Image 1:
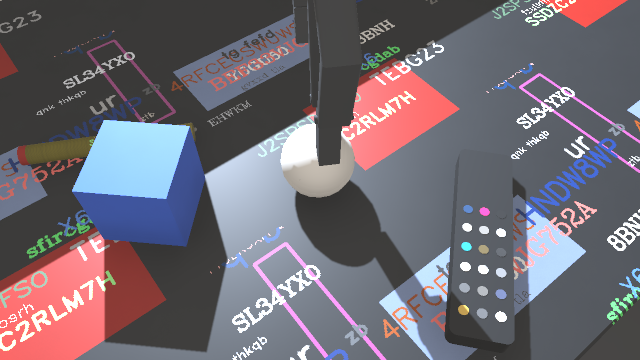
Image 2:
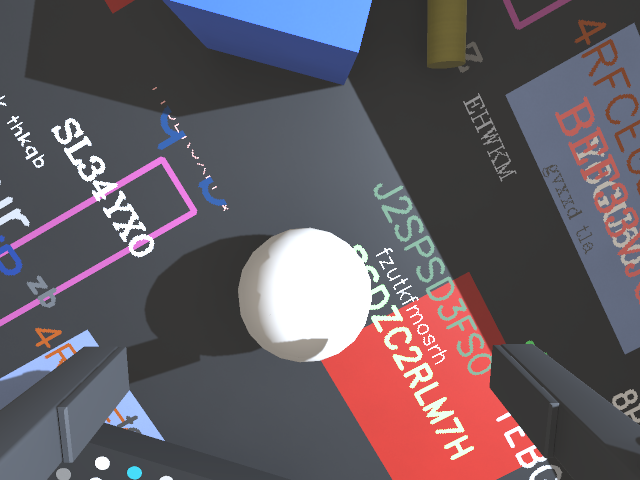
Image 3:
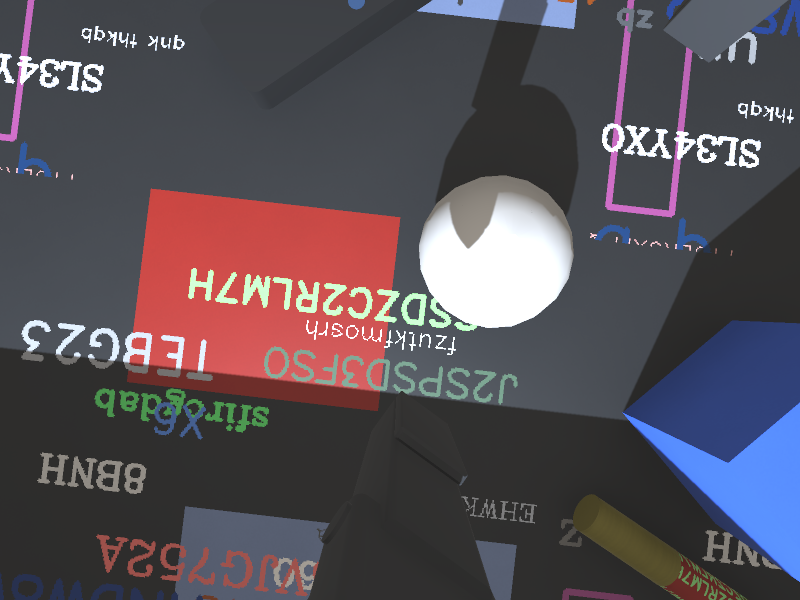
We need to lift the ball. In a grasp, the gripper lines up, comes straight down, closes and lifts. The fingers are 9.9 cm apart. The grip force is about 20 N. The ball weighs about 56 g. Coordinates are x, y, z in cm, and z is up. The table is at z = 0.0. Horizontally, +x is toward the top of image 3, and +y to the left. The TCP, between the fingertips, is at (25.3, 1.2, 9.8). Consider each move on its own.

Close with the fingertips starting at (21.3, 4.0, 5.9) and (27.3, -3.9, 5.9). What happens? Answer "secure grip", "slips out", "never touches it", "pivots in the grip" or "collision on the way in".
never touches it

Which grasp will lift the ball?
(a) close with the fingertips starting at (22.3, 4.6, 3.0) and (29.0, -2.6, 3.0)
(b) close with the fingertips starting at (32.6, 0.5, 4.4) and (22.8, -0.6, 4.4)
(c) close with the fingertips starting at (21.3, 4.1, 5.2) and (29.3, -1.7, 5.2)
(a)

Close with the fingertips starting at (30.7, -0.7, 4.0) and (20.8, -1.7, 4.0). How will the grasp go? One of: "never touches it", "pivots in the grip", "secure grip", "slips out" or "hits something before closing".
slips out

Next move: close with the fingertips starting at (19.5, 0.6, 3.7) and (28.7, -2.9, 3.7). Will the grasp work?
No

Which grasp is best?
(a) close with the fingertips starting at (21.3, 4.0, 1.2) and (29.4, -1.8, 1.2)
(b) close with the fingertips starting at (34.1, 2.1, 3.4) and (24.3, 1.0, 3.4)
(a)

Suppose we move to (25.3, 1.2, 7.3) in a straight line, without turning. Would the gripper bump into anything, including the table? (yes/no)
no

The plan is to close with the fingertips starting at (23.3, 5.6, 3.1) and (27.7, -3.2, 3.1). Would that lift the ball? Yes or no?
Yes

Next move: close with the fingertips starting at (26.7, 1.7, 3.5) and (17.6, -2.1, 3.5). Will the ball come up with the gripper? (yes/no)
no

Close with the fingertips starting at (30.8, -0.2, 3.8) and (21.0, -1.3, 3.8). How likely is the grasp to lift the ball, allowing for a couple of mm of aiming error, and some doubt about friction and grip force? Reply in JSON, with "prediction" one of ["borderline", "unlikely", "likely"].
{"prediction": "borderline"}
